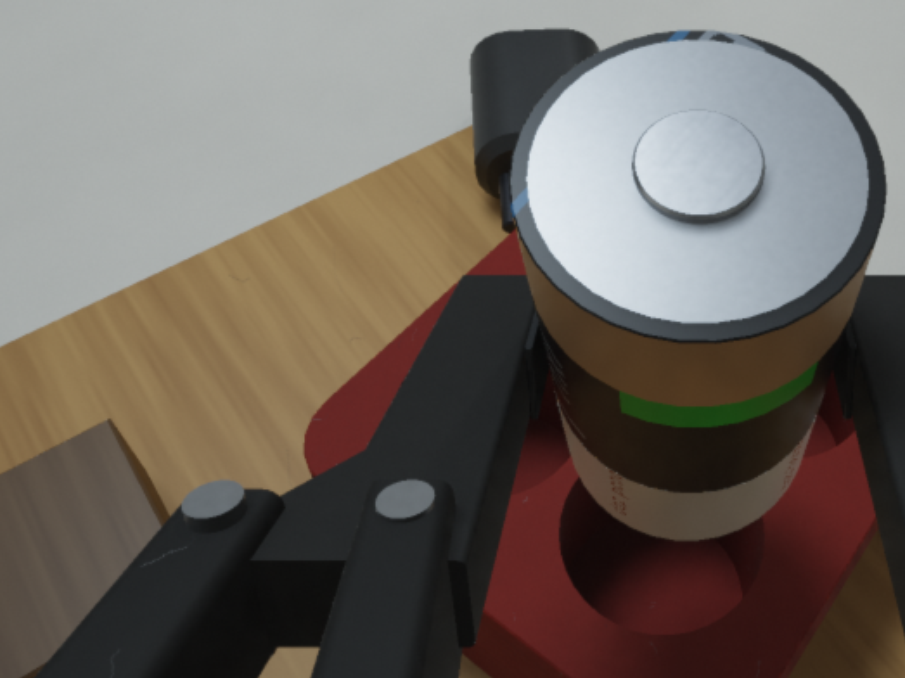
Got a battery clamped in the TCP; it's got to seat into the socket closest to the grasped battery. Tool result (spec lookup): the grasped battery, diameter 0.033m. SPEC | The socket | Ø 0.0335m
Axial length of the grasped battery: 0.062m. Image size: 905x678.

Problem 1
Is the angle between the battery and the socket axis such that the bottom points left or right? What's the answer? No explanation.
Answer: Right

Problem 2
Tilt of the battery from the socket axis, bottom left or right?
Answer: Right

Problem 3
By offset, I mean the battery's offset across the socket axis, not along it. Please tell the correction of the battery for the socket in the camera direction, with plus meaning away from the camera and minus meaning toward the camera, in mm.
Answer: -1.0 mm

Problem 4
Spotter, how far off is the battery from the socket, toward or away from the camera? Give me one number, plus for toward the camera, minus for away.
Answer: -1.0 mm

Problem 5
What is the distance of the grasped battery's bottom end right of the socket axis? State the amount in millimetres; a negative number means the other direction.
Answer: 1.2

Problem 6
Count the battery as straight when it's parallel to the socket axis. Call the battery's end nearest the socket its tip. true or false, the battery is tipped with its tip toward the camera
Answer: false

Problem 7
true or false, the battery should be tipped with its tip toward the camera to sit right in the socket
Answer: true

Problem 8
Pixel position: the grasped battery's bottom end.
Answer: [686, 420]

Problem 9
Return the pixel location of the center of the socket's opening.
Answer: [662, 530]

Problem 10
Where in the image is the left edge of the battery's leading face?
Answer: [569, 403]

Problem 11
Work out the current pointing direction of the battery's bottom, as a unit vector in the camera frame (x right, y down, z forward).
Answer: [-0.02, 0.52, 0.85]

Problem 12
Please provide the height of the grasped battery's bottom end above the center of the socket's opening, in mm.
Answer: 34.3

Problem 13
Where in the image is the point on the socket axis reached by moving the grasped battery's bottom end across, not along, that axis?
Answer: [677, 424]

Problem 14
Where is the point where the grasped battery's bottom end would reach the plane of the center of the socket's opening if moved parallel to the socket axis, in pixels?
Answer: [670, 525]
